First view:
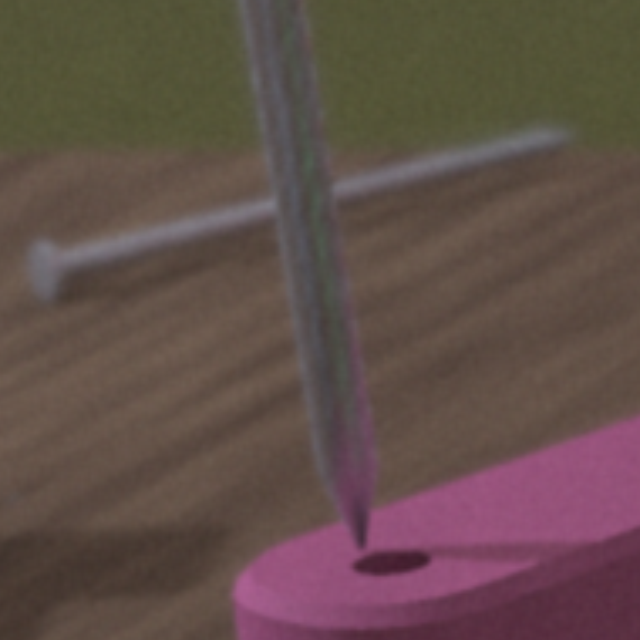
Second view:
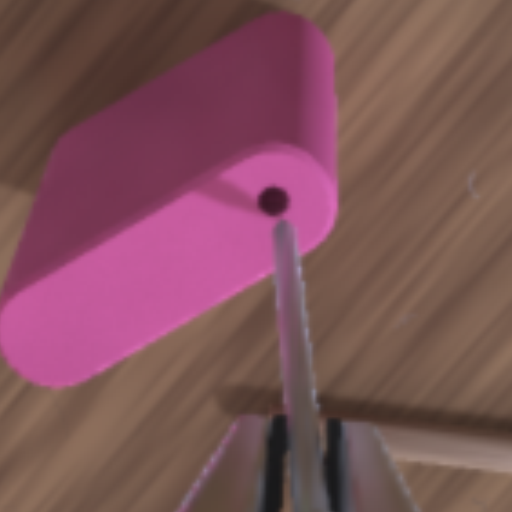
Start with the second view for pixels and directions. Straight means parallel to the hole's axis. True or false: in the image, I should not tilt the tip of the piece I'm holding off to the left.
True
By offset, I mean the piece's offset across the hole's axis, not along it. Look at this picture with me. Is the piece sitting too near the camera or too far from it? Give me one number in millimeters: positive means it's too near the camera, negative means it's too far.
-2 mm
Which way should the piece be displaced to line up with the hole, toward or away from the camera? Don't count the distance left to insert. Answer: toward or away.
toward
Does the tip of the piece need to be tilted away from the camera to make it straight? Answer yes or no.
no
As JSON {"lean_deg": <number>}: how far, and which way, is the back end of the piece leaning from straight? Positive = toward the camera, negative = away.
{"lean_deg": 7}
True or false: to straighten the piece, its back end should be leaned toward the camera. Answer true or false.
false
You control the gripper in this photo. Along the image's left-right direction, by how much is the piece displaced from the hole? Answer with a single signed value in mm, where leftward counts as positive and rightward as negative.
-1 mm
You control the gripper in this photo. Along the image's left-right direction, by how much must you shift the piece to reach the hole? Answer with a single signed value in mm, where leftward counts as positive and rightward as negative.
+1 mm
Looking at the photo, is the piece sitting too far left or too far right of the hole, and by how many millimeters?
Too far right, 1 mm
